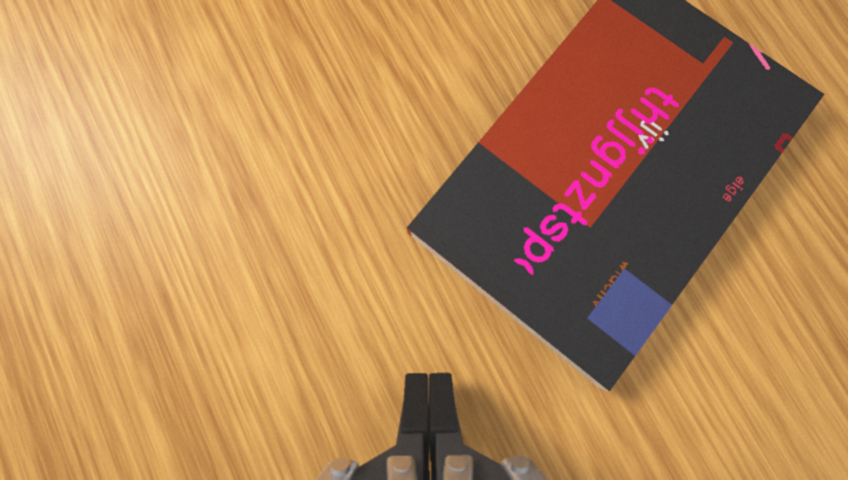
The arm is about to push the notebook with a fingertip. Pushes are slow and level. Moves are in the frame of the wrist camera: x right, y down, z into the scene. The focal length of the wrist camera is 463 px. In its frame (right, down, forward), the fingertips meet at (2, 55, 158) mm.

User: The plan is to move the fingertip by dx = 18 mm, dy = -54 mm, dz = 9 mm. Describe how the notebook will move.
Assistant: It slides, and turns clockwise by about 10° (seen from above).
